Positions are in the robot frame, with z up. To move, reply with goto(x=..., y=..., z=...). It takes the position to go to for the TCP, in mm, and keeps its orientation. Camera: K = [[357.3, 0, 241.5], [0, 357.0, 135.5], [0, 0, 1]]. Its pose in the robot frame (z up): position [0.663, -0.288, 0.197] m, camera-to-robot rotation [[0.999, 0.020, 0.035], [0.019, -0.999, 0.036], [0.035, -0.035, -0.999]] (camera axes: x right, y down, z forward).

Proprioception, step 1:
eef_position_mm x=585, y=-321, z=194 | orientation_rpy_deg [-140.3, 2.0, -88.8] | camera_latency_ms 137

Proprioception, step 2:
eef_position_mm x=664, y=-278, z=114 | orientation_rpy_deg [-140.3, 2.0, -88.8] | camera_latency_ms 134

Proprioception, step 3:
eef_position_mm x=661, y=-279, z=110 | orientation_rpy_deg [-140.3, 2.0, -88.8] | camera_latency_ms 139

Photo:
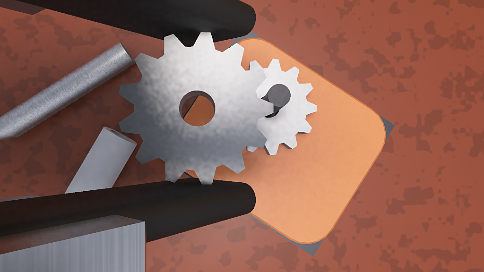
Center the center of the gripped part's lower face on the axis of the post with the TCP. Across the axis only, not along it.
goto(x=682, y=-273, z=110)
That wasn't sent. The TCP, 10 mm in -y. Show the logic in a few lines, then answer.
Now at x=661, y=-279, z=110
Move by x=0, y=-10, z=0
x: 661 + 0 = 661
y: -279 - 10 = -289
z: 110 + 0 = 110
So: goto(x=661, y=-289, z=110)
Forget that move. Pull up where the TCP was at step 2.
x=664, y=-278, z=114
